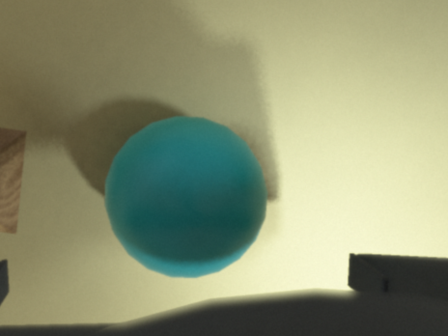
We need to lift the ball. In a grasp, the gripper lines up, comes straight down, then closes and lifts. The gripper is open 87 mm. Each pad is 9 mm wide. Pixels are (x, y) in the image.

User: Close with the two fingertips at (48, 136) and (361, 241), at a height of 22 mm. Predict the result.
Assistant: It's held firmly, and lifts cleanly.
